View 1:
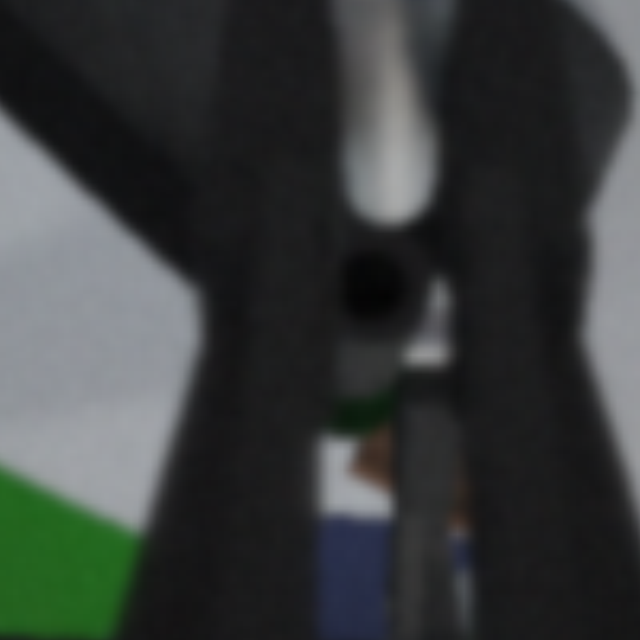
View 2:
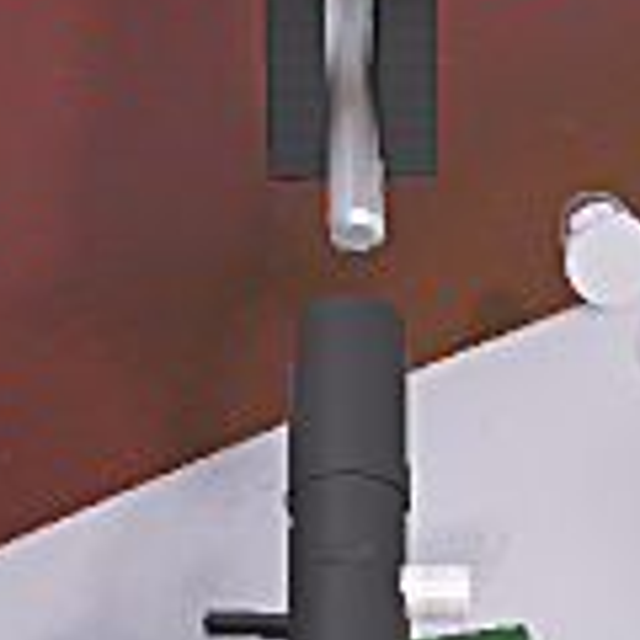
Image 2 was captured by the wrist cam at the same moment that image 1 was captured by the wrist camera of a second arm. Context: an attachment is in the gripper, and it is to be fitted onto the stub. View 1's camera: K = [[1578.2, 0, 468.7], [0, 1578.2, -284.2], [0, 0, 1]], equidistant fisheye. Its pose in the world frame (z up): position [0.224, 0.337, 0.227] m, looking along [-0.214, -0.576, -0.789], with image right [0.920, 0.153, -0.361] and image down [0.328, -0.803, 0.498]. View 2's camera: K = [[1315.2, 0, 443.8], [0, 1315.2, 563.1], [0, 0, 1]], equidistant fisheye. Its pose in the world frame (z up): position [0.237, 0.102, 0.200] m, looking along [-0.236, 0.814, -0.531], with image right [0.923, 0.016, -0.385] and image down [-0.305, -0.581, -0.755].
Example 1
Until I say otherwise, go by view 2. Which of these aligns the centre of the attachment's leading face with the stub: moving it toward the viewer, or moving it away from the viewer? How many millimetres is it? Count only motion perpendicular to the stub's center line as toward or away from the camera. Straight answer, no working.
Away, 4.3 mm
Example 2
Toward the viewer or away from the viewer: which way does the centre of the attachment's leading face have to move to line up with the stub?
Away
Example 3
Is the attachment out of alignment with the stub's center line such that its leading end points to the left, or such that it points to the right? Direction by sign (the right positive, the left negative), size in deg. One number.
2.6
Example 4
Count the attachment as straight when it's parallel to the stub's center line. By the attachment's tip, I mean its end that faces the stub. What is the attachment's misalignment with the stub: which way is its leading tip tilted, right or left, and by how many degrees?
Right, 2.6 degrees
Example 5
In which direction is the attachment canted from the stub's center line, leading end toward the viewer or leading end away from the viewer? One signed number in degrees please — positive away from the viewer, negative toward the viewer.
-0.9
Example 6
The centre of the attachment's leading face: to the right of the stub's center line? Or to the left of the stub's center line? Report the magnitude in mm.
Left, 1.3 mm
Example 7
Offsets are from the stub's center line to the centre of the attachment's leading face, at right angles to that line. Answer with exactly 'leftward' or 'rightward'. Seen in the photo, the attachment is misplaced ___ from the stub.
leftward
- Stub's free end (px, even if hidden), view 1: (388, 186)
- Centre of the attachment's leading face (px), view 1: (370, 286)
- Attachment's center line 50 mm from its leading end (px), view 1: (353, 361)
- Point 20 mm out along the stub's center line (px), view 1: (387, 244)
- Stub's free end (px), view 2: (357, 237)
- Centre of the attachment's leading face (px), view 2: (349, 329)
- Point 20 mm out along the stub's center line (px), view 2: (365, 372)
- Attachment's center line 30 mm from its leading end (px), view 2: (347, 588)
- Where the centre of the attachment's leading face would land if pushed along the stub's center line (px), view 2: (344, 209)
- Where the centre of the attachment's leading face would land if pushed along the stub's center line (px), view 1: (369, 239)
